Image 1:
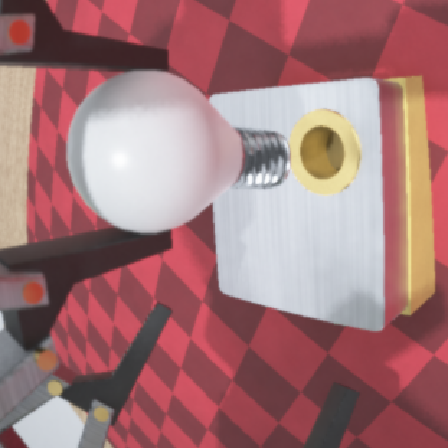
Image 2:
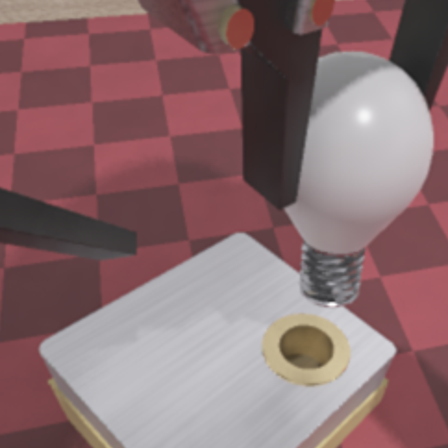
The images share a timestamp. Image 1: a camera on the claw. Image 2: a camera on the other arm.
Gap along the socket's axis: 29 mm
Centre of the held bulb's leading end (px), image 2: (328, 291)
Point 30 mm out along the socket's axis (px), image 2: (320, 282)
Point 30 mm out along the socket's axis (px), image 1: (263, 159)
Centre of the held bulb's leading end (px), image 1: (273, 159)
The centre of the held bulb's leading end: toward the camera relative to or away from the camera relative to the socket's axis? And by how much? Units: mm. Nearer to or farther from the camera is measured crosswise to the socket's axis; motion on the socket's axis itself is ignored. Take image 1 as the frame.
Toward, 3 mm
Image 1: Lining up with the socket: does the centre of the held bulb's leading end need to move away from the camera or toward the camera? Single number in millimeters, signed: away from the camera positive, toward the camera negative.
3
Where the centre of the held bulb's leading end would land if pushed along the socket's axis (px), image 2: (313, 352)
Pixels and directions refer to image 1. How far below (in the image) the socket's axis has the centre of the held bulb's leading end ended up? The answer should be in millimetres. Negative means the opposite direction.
0
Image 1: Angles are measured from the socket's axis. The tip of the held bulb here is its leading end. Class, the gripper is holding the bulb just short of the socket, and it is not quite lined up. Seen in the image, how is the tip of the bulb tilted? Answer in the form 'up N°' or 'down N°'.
down 8°
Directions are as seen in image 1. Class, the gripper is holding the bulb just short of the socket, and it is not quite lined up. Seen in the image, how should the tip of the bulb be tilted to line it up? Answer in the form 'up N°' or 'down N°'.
up 8°
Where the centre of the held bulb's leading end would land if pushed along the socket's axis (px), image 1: (329, 153)
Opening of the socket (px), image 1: (321, 152)
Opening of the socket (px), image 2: (306, 346)
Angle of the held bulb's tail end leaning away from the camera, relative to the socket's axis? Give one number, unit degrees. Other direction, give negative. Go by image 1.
10
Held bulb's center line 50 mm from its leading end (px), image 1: (103, 147)
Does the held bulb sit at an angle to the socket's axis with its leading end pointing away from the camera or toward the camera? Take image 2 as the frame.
Toward
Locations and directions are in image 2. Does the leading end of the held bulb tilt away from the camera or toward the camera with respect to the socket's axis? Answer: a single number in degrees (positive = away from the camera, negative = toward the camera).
-11
